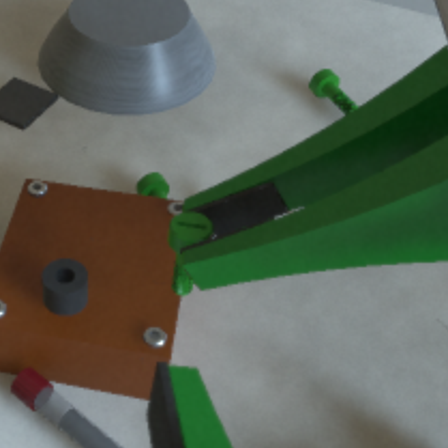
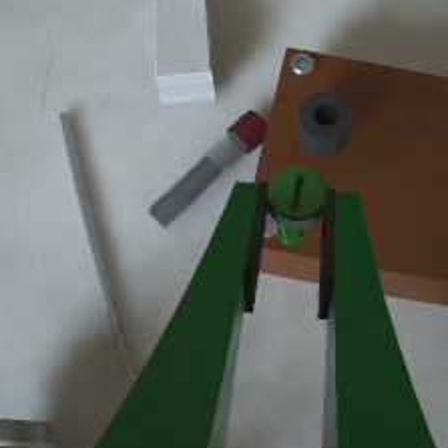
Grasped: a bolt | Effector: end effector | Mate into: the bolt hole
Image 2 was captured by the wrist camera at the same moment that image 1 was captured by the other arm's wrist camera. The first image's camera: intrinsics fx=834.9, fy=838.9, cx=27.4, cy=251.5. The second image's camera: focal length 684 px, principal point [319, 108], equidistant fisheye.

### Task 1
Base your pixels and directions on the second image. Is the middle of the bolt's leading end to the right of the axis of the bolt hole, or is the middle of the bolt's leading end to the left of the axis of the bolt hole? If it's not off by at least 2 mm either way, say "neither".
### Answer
left
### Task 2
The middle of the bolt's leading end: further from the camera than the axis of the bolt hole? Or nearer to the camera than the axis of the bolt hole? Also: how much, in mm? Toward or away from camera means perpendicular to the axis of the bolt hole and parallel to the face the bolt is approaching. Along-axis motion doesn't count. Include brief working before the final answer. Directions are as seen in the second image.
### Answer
The second image: leading end at [290, 232], bolt hole at [326, 115]
The first image: leading end at [182, 288], bolt hole at [65, 275]
Let g be the gap along the axis, d the offset away from the second image's camera, and s the offset to the right in the second image
s ≈ -4.7 mm
In the second image it looks -27.1 mm out along the axis: 0.48 g + 0.88 d + 0.03 s = -27.1
In the first image it looks -3.7 mm out along the axis: 0.65 g + 0.12 d + 0.75 s = -3.7
Solving: g = 6.0 mm, d = -33.9 mm
Answer: nearer, 33.9 mm
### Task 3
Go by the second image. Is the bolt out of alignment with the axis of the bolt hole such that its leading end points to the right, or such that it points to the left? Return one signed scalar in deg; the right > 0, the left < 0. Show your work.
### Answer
Leading end at [290, 232]
20 mm back along its center line: [296, 200]
If it were straight, that would be at [293, 200]
The difference has a component of 2.7 px to the right
At about 5.1 px/mm, that's 2.7 / 5.1 = 0.5 mm
Its back end leans asin(0.5 / 20) = 1° that way, so its leading end points to the left
Answer: -1
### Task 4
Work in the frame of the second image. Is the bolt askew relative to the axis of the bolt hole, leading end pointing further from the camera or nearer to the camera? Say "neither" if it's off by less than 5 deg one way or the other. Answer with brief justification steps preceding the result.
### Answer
If it were straight, the bolt would be seen about 19° from end-on
It's seen about 19° from end-on
Its back end leans 19 - 19 = 0°
Answer: neither
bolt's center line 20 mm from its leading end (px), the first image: [189, 237]
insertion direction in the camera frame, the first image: [0.04, 0.67, 0.74]
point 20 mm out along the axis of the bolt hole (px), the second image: [332, 73]
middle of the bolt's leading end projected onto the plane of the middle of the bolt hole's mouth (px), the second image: [290, 240]
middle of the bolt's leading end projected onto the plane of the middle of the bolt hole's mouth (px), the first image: [179, 301]
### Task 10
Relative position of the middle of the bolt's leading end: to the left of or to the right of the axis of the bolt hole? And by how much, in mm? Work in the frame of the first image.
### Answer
right, 33.7 mm
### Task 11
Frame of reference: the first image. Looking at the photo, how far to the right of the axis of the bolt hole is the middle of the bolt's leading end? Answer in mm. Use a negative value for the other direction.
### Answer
33.7
